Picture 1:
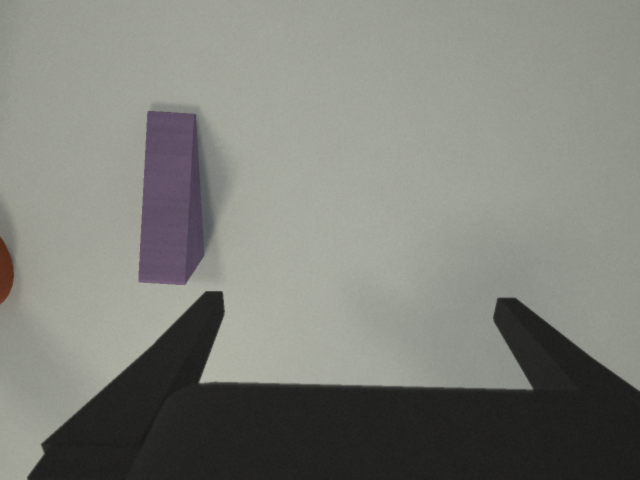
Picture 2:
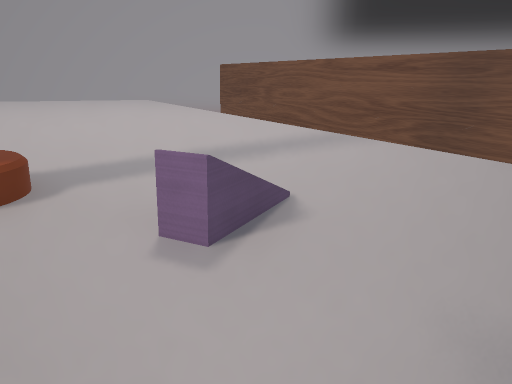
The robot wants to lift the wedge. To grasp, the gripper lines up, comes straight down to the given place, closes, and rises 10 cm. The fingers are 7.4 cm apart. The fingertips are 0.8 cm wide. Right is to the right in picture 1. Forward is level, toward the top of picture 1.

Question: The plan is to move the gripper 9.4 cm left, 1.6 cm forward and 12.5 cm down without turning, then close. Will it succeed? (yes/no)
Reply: yes

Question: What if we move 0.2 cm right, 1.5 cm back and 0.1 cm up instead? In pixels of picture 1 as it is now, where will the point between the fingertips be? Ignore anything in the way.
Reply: [363, 351]

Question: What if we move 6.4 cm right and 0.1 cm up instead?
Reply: [598, 308]

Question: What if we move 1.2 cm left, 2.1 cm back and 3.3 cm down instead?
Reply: [317, 303]

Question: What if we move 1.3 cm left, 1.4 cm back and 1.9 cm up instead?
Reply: [309, 398]

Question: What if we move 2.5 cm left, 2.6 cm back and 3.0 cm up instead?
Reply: [253, 471]

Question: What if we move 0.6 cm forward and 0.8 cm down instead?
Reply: [357, 273]

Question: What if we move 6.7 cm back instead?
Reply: [351, 475]
